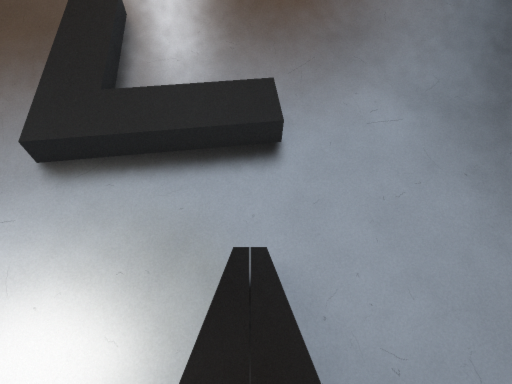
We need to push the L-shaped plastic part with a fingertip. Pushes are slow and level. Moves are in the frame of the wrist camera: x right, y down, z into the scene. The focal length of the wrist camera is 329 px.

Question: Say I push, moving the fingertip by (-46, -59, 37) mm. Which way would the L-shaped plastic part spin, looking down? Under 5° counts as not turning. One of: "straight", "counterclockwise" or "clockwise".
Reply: straight

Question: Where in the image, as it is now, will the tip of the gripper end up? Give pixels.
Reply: (141, 109)

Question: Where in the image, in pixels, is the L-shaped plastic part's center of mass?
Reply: (125, 83)

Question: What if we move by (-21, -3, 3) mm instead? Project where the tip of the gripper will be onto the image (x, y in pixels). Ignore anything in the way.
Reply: (182, 259)

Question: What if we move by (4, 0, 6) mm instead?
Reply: (261, 265)

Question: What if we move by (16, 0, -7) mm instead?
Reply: (306, 274)

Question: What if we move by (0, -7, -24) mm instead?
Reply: (248, 264)
